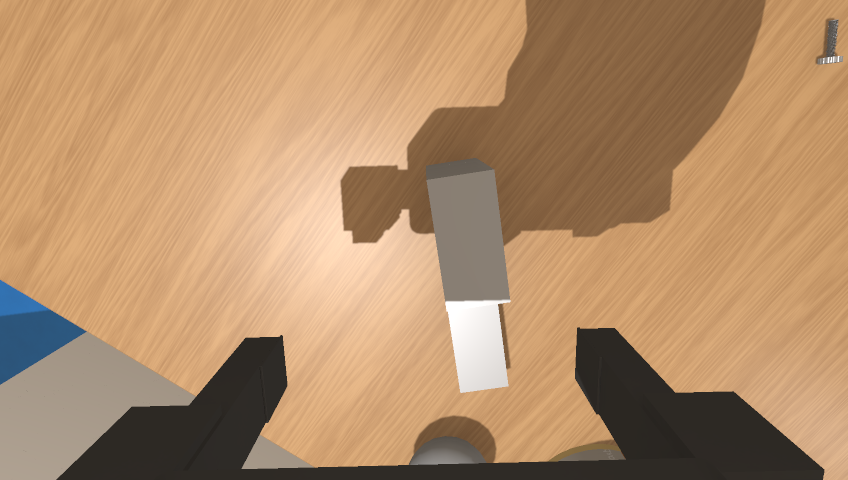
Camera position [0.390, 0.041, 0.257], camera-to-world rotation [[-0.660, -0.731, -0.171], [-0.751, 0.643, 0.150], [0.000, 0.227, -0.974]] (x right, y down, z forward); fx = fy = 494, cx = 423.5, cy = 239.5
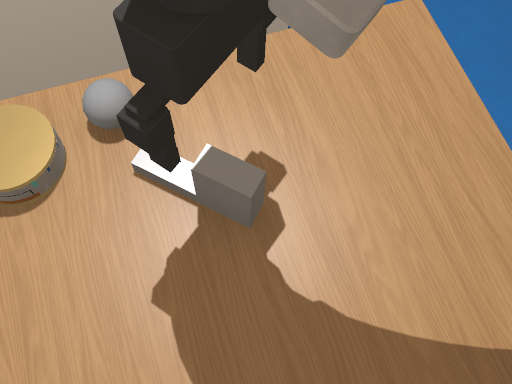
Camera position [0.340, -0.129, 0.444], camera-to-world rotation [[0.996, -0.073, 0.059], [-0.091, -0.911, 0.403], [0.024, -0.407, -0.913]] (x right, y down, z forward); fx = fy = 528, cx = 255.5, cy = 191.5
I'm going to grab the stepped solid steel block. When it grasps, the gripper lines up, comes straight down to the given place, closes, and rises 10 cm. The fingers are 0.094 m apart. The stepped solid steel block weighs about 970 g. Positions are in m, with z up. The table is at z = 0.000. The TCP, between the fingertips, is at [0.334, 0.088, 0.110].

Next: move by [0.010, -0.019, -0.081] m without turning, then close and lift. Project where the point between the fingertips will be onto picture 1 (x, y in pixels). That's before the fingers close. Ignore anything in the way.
[445, 239]

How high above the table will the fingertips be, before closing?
0.028 m

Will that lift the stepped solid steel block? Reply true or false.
true

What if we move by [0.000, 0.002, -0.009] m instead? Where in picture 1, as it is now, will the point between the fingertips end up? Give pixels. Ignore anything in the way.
[425, 348]

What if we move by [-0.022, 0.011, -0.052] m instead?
[442, 352]

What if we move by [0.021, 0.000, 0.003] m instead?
[386, 315]

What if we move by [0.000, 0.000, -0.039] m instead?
[428, 312]
